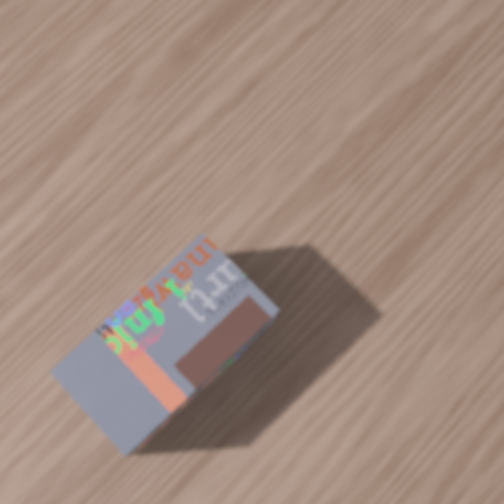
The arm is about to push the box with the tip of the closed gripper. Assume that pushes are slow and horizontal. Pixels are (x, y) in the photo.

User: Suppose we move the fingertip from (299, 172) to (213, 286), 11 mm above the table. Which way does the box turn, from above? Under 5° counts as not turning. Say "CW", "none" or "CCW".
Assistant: none
